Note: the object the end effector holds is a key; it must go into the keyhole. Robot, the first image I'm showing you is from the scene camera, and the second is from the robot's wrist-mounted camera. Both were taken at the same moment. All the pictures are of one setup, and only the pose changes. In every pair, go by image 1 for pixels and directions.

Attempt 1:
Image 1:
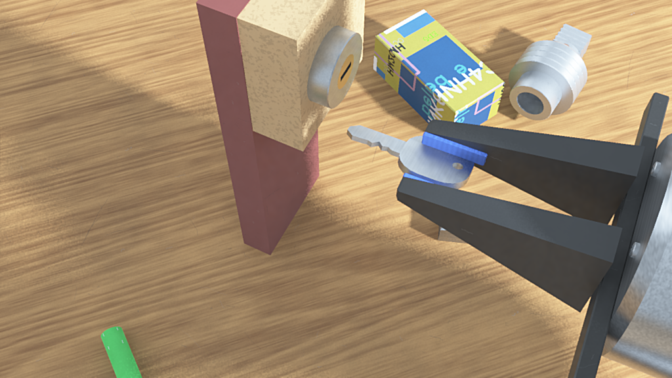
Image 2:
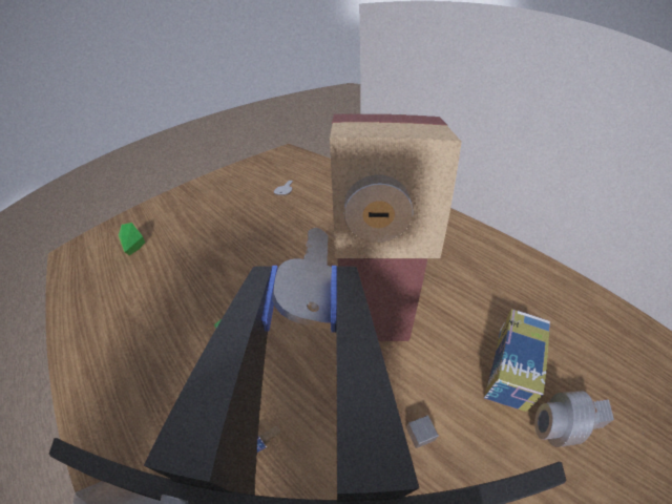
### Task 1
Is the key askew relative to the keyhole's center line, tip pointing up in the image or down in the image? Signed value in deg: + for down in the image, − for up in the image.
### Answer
+2

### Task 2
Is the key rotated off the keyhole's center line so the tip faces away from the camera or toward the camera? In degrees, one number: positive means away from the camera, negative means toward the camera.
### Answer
-2

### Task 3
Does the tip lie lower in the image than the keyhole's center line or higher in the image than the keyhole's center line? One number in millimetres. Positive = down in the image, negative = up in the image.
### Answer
+20.3

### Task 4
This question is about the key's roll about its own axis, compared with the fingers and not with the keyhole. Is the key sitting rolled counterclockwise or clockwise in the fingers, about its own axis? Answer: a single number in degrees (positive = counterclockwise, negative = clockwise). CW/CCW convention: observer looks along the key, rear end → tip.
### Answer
-19

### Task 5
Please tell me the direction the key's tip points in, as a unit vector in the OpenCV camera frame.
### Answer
[-0.91, -0.35, 0.21]

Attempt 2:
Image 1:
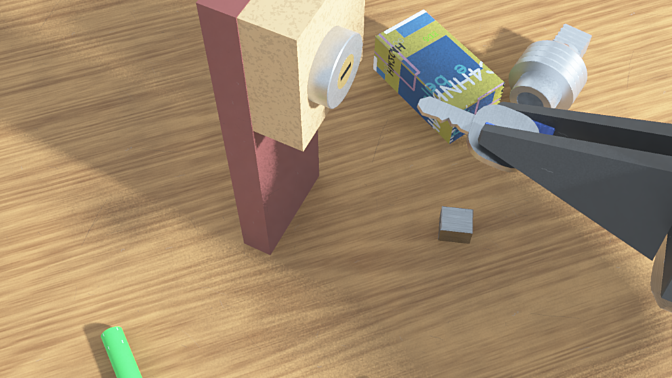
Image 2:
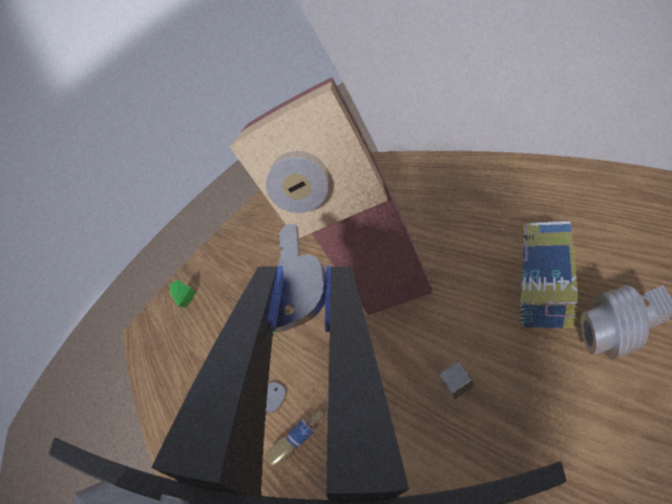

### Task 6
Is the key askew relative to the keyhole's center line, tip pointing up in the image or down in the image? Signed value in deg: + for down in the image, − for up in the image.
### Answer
-1

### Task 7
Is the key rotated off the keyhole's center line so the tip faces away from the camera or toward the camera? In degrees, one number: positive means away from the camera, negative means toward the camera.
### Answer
-9

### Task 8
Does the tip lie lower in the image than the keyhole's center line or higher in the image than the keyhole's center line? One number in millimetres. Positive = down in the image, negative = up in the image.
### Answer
+1.3

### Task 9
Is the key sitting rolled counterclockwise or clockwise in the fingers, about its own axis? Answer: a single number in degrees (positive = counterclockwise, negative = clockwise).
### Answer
+29

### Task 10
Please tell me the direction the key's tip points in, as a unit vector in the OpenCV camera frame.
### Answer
[-0.92, -0.39, 0.08]

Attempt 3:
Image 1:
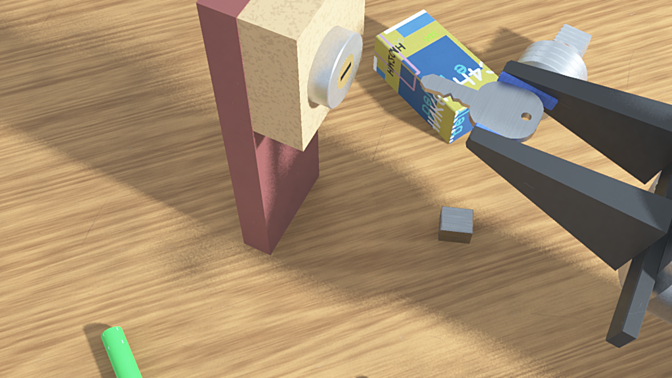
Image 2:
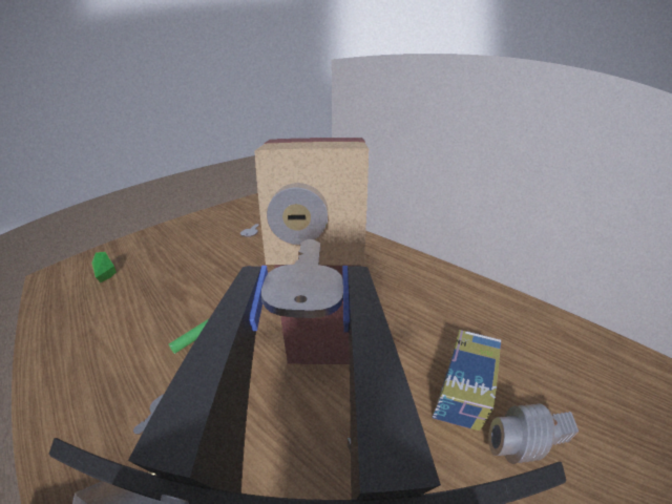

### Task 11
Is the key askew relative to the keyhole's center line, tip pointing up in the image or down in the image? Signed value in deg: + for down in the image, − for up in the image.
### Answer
0

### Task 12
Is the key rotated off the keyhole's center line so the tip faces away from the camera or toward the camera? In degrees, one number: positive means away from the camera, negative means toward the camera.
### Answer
0

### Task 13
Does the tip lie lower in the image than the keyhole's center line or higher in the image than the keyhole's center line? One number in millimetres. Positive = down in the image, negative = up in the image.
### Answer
-7.2

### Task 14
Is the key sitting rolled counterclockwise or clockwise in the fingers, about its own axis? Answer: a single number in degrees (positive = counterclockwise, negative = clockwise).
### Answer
-2

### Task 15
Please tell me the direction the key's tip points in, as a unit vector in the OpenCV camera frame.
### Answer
[-0.89, -0.38, 0.24]

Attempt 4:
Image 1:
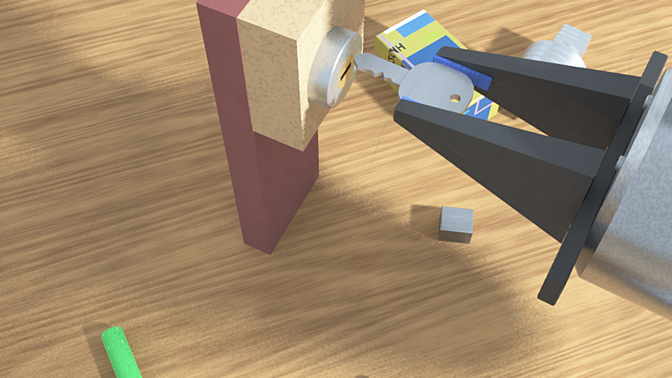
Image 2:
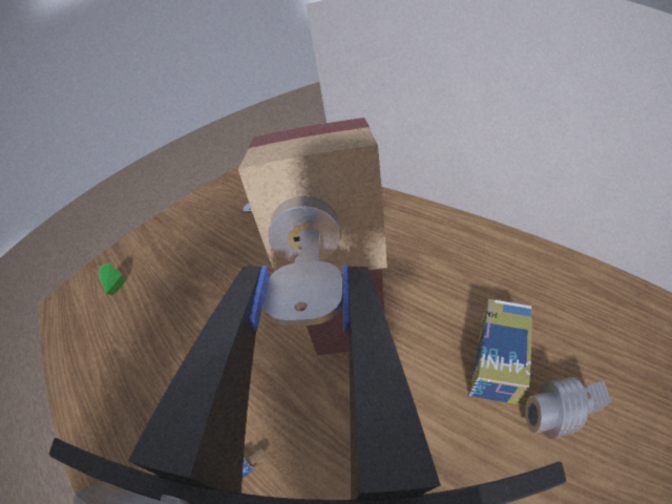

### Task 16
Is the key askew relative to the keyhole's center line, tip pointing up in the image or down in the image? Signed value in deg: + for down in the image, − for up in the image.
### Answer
-2

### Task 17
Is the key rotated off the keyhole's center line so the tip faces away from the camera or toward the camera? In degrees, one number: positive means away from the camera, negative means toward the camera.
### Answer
+2

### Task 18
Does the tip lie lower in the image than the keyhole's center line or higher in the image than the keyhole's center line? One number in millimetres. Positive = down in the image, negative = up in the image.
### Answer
-6.1

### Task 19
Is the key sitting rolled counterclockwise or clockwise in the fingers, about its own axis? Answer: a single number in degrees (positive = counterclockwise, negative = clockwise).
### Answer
+7

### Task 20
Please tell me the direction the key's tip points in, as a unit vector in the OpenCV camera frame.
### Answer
[-0.87, -0.42, 0.27]

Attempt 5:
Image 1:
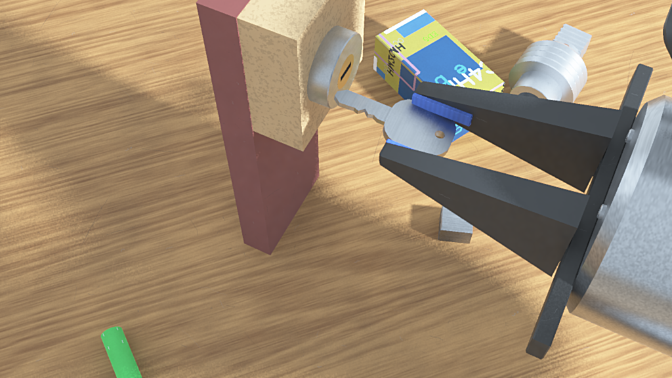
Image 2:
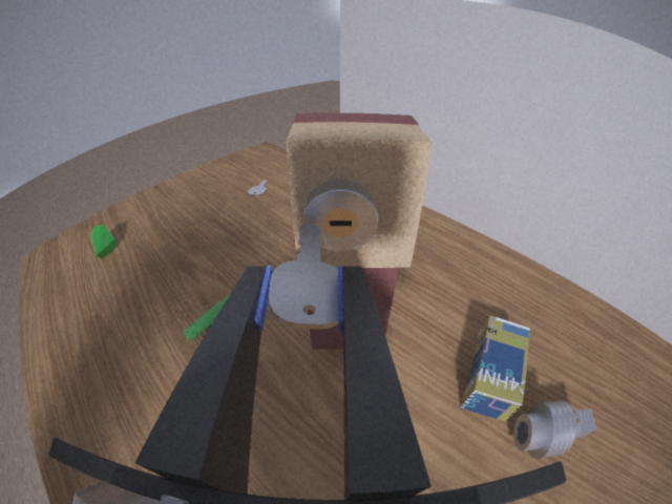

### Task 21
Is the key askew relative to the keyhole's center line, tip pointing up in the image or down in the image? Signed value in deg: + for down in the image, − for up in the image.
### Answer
-1

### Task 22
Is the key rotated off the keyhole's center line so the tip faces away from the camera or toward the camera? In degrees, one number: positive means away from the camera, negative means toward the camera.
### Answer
-7

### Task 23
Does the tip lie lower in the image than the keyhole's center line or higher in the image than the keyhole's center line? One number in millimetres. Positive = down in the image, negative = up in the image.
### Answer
+9.9

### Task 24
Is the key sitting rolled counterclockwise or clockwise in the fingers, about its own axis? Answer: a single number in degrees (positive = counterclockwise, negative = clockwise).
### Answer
-9

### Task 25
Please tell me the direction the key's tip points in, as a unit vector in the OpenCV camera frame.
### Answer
[-0.92, -0.39, 0.12]
